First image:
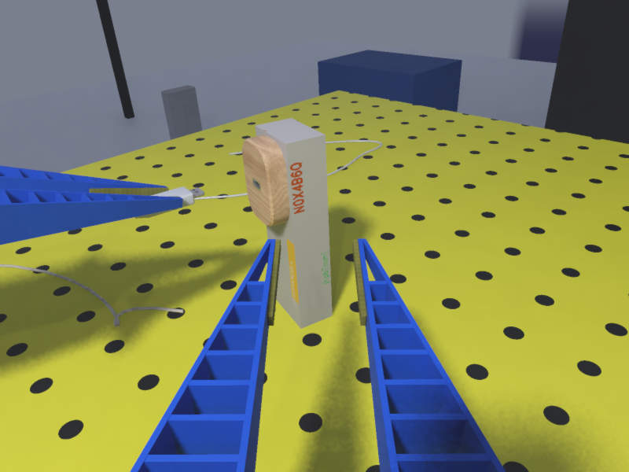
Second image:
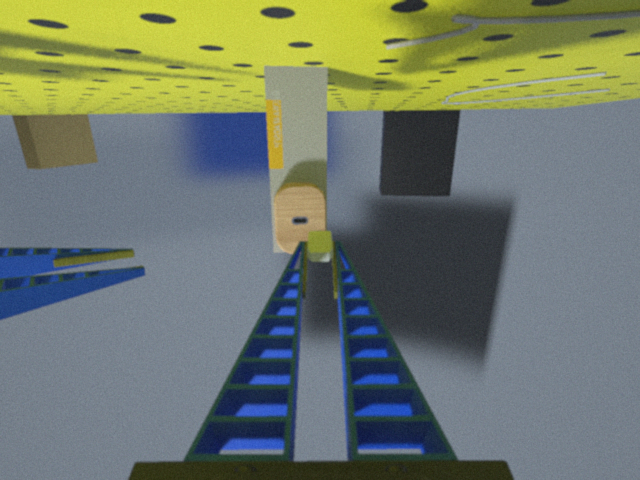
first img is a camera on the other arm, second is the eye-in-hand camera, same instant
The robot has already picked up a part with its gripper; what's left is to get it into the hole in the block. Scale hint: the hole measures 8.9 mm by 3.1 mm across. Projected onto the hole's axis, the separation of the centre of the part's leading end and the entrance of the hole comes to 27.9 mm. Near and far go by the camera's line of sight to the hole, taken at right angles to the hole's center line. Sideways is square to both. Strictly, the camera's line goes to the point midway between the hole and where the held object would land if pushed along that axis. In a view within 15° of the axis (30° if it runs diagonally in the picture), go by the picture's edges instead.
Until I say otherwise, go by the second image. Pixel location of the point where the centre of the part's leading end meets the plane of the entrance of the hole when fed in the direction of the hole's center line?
(314, 219)
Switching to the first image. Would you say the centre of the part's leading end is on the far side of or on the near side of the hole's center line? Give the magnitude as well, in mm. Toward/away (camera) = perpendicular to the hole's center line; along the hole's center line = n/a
8.5 mm to the far side
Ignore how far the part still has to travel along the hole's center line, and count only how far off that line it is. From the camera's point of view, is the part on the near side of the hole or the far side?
The far side.
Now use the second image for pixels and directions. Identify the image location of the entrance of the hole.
(300, 220)
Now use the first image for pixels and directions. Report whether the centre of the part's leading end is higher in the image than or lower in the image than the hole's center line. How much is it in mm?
3.7 mm higher
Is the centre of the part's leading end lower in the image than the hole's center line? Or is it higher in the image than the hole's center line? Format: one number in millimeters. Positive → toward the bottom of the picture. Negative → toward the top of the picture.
-3.7
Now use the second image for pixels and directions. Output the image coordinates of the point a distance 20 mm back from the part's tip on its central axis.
(320, 244)
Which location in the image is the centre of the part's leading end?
(319, 232)
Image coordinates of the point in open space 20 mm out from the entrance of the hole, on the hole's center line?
(302, 229)
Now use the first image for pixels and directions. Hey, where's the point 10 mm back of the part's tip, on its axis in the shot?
(183, 196)
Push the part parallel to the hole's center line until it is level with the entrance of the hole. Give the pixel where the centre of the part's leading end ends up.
(249, 179)
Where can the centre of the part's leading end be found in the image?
(201, 191)
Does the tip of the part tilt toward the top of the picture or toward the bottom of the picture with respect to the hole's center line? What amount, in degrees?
2 degrees up
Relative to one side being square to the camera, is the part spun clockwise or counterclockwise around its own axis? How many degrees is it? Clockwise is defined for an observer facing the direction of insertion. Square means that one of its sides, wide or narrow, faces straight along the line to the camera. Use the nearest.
Unclear from this view: somewhere between 34 degrees clockwise and 4 degrees clockwise. A closer look or another angle would help.
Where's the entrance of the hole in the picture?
(256, 184)
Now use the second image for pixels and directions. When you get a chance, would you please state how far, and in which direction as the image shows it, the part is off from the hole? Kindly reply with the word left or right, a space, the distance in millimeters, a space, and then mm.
right 8.7 mm
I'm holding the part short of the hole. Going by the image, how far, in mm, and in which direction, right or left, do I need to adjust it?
8.7 mm, left
